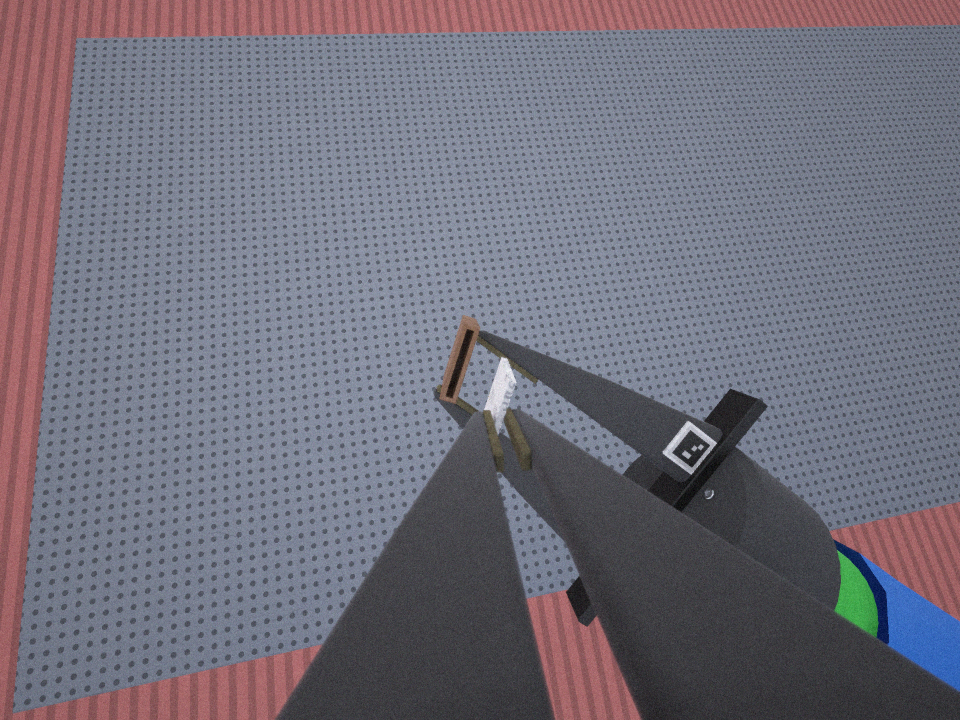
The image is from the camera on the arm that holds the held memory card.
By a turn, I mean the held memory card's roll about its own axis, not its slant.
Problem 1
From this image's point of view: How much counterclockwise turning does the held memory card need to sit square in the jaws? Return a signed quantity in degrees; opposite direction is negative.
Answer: 20
